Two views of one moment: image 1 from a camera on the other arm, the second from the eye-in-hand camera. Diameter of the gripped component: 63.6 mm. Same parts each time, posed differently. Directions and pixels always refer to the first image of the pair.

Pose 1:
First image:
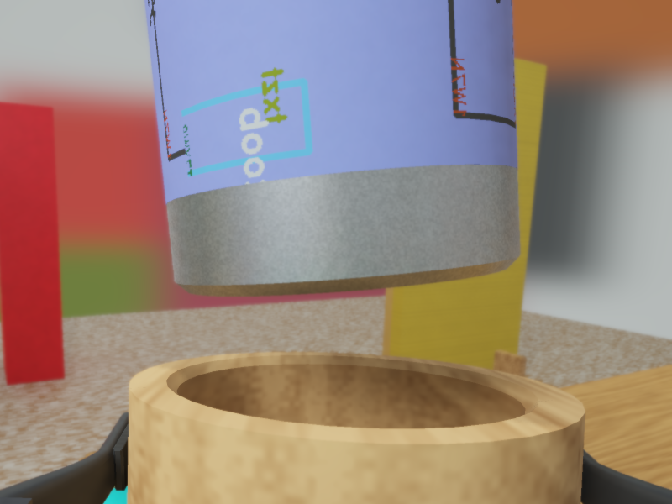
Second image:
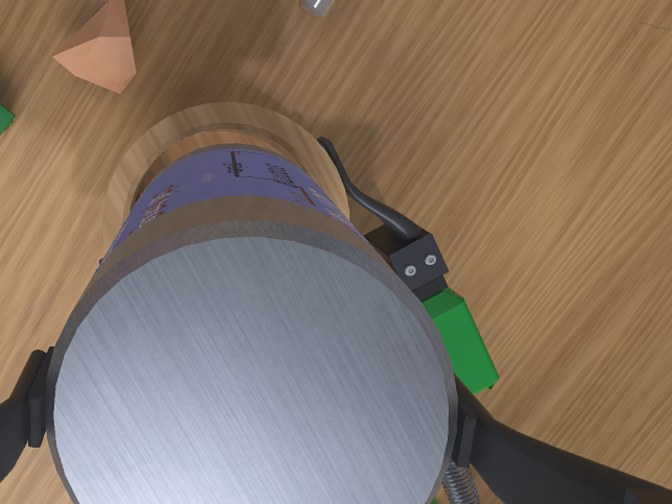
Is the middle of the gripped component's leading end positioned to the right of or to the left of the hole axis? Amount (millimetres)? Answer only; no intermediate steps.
1 mm left
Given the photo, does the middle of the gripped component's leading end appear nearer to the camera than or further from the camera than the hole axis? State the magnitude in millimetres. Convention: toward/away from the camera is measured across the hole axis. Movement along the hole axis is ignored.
3 mm nearer

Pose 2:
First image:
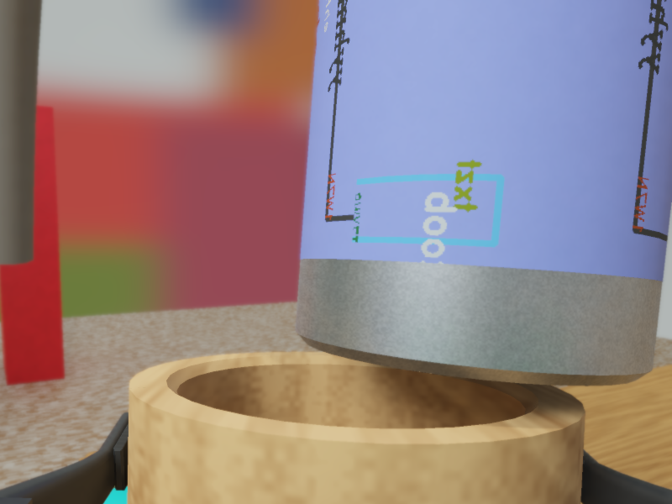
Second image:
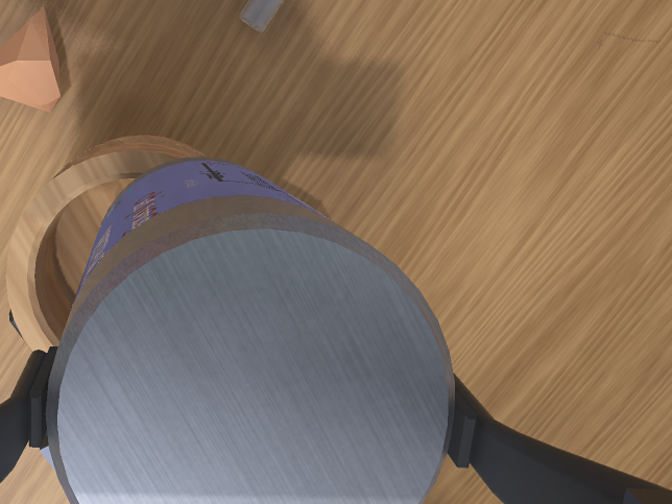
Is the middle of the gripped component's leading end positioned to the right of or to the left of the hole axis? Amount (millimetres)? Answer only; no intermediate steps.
21 mm right

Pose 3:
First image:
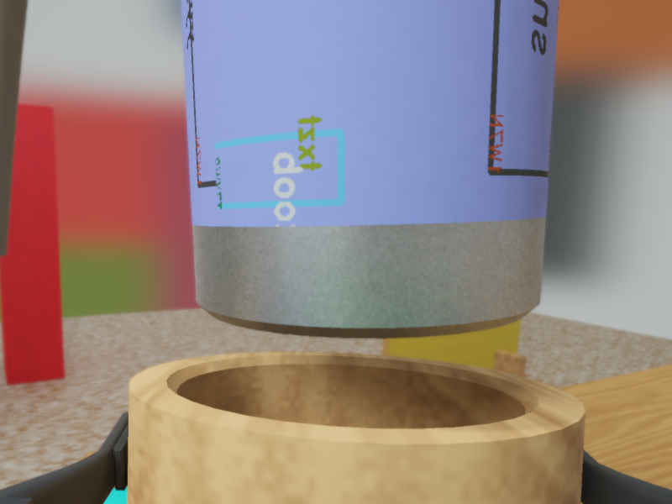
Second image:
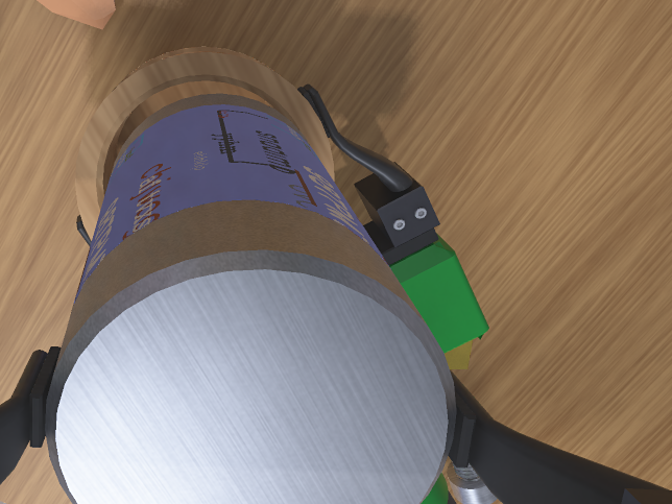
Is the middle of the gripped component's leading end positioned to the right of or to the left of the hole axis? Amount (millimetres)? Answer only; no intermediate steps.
3 mm right
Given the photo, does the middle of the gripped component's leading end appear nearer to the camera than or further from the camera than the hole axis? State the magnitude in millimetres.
1 mm nearer

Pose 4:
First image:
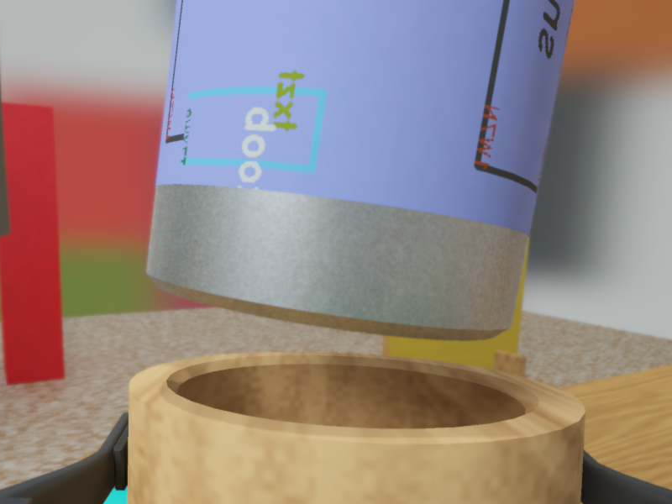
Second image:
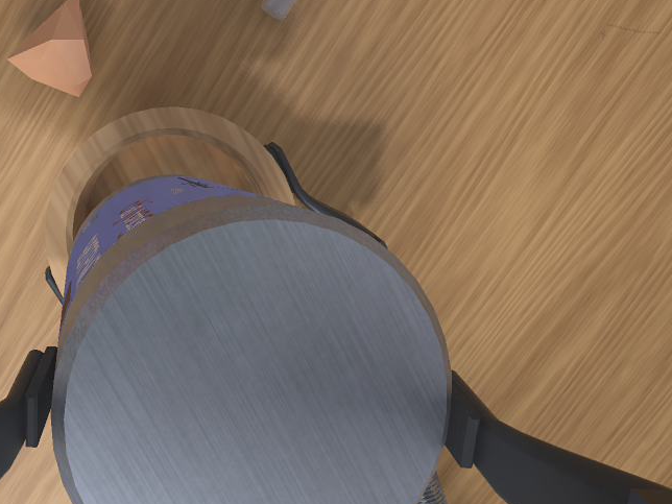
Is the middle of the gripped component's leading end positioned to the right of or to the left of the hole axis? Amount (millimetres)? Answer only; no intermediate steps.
5 mm left
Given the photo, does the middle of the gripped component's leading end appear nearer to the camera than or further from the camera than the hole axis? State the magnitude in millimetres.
10 mm nearer

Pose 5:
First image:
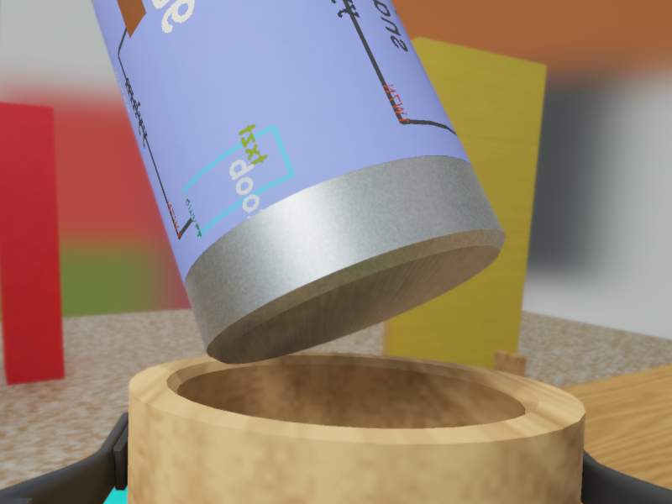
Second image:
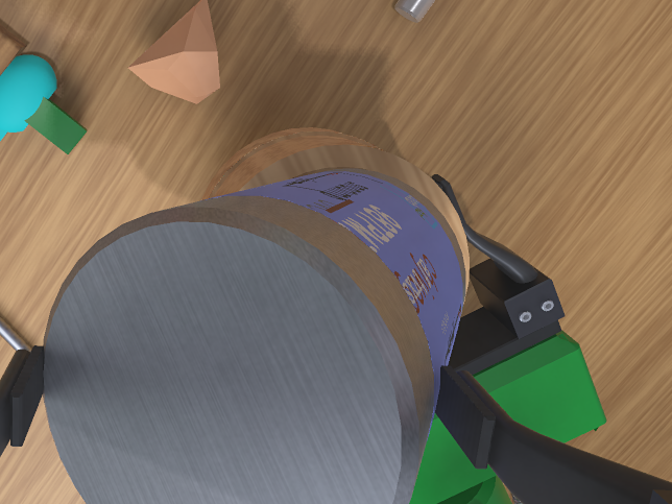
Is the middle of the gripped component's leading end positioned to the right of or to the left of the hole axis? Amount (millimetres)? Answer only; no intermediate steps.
2 mm right
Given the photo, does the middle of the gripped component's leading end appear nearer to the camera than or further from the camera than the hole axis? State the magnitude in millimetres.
4 mm further

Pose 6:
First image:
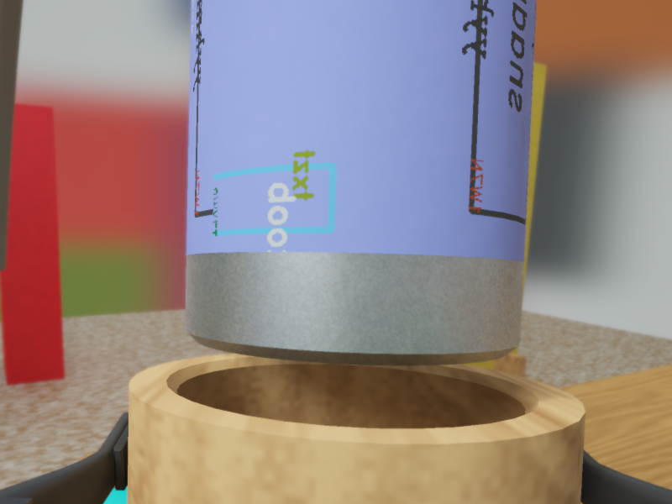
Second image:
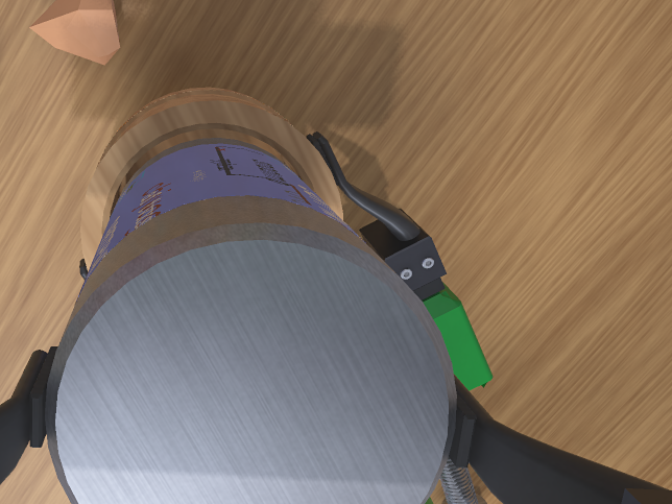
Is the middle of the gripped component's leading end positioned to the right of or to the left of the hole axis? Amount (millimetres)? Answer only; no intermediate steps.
0 mm
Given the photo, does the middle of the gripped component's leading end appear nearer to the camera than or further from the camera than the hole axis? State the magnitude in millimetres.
0 mm
